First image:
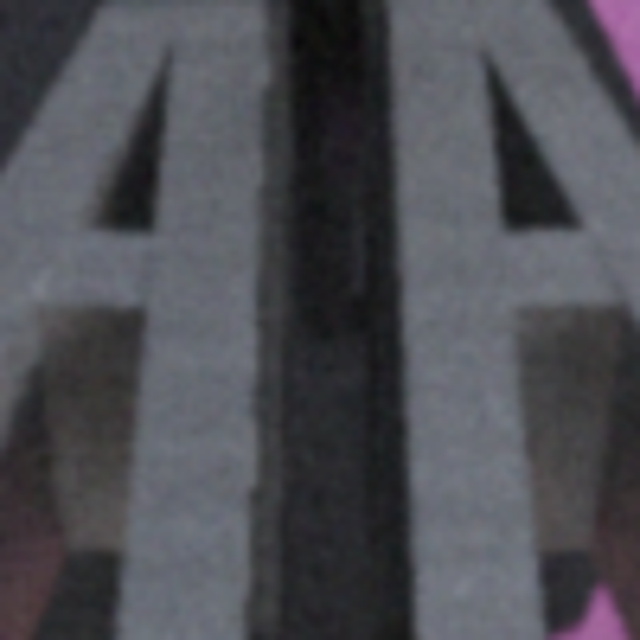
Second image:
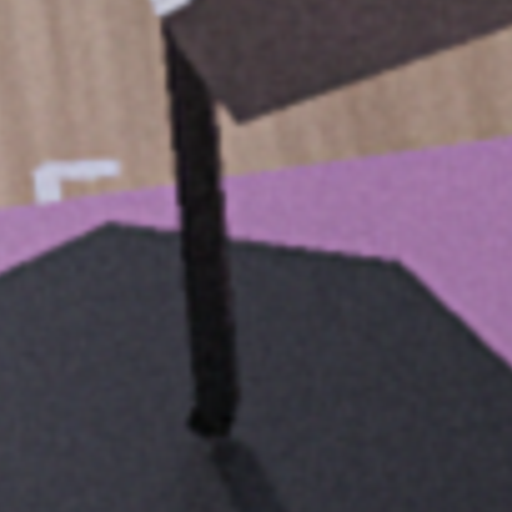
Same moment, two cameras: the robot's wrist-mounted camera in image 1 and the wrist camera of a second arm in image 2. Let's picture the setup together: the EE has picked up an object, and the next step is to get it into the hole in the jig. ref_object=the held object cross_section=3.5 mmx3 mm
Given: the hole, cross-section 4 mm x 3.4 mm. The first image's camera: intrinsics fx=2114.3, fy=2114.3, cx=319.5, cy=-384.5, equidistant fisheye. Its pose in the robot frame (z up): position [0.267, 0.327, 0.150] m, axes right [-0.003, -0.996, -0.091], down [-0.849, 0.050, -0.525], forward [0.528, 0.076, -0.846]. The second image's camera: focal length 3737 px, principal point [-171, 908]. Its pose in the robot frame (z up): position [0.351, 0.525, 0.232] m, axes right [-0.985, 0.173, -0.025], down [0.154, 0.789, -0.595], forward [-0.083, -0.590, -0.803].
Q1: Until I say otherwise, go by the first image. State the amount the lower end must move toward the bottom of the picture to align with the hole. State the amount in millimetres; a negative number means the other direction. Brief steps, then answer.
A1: Lower end at [325, 315], hole at [334, 315]
Gap along the axis ≈ 1.8 mm
Pushed straight in, it lands at [327, 322]
Its miss has a component of 6.4 px toward the bottom of the picture
Scale that way ≈ 16.61 px/mm
Offset = 6.4 / 16.61 = 0.4 mm
Final answer: -0.4
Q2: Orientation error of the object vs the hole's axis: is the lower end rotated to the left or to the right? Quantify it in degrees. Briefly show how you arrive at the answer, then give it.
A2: Lower end at [325, 315]
30 mm back along its center line: [326, 99]
If it were straight, that would be at [264, 164]
The difference has a component of 61.3 px to the right
At about 22.63 px/mm, that's 61.3 / 22.63 = 2.7 mm
Its top leans asin(2.7 / 30) = 5° that way, so its lower end points to the left
Final answer: left, 5°
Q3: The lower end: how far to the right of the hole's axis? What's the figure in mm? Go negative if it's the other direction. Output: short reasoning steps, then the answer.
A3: Lower end at [325, 315], hole at [334, 315]
Gap along the axis ≈ 1.8 mm
Pushed straight in, it lands at [327, 322]
Its miss has a component of 7.0 px to the left
Scale that way ≈ 17.29 px/mm
Offset = 7.0 / 17.29 = 0.4 mm
Final answer: -0.4
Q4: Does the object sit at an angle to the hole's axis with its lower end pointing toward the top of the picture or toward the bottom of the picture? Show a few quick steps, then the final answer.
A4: Lower end at [325, 315]
30 mm back along its center line: [326, 99]
If it were straight, that would be at [264, 164]
The difference has a component of 65.2 px toward the top of the picture
At about 21.43 px/mm, that's 65.2 / 21.43 = 3.0 mm
Its top leans asin(3.0 / 30) = 6° that way, so its lower end points toward the bottom of the picture
Final answer: down
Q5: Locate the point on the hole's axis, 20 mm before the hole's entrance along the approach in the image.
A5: [300, 226]
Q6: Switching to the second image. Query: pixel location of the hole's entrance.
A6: [210, 421]
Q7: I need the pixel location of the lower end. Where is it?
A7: [218, 406]
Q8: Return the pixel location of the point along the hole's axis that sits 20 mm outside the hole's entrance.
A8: [226, 221]
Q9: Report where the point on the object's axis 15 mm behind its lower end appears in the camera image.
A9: [205, 249]
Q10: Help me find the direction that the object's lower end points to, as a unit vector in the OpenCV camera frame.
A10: [0.14, 0.65, 0.75]
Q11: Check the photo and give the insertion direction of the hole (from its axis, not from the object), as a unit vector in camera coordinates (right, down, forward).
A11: [0.03, 0.60, 0.80]
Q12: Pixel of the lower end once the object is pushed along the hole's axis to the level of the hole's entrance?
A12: [216, 424]
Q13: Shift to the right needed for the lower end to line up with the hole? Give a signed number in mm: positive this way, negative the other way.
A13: -0.5
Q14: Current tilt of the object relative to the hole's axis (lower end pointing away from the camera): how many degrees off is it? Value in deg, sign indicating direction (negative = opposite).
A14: -3
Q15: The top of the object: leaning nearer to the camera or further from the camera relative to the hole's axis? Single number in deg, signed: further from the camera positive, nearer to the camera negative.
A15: +3
